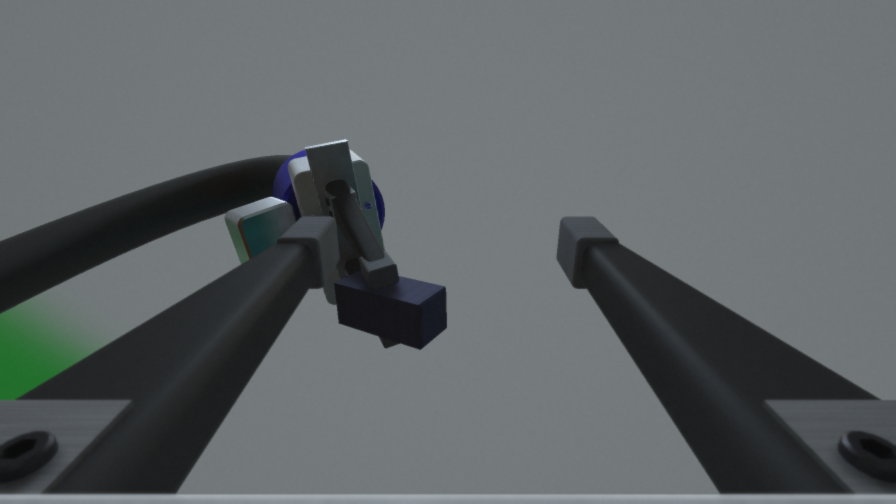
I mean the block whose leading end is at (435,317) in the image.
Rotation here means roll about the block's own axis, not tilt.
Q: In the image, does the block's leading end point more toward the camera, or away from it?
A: toward

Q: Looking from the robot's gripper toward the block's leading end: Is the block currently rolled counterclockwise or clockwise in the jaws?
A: counterclockwise
